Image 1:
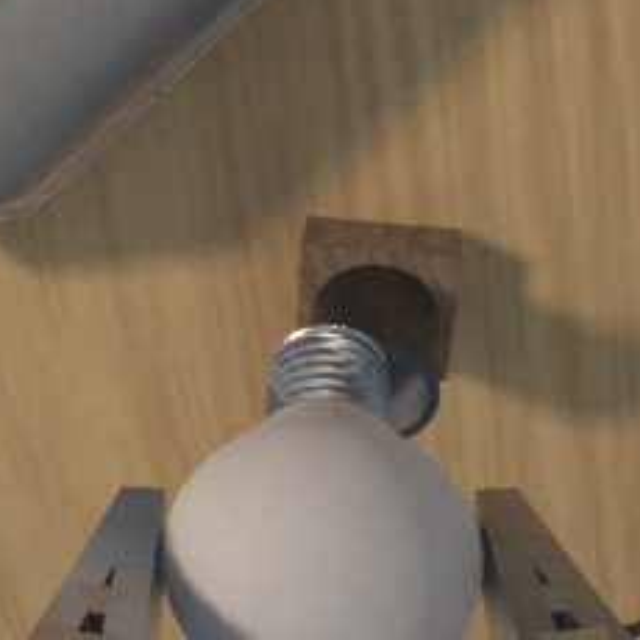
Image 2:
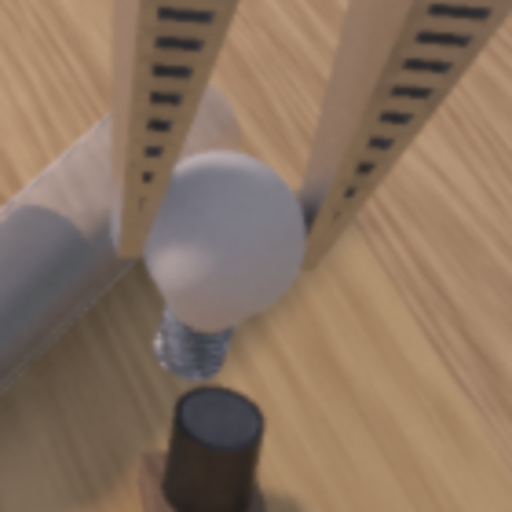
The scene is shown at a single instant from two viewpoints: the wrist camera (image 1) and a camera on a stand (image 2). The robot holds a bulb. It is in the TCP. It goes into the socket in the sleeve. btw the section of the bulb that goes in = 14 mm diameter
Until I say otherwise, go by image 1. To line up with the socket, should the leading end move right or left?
right
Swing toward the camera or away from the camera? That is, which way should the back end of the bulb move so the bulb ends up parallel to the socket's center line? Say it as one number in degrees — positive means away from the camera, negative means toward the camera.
-5
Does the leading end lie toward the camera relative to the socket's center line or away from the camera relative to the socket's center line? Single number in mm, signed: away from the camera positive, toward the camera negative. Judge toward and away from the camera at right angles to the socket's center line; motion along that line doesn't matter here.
-10
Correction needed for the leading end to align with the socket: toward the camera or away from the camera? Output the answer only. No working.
away
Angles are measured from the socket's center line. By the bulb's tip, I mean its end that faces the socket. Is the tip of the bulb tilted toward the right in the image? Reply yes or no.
no
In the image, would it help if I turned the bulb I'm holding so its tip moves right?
Yes
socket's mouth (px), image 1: [369, 395]
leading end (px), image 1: [328, 364]
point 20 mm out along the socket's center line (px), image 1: [361, 495]
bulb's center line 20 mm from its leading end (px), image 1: [324, 480]
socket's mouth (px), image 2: [219, 418]
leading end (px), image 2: [189, 355]
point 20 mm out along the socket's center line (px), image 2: [233, 337]
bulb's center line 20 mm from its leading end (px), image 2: [209, 281]
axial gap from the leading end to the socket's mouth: 7 mm
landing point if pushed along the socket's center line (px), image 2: [184, 382]
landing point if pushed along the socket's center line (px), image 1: [332, 332]
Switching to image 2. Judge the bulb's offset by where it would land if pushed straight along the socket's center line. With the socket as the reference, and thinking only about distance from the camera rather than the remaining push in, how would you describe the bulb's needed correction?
Closer to the camera
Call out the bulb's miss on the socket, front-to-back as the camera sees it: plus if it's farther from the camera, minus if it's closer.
+8 mm
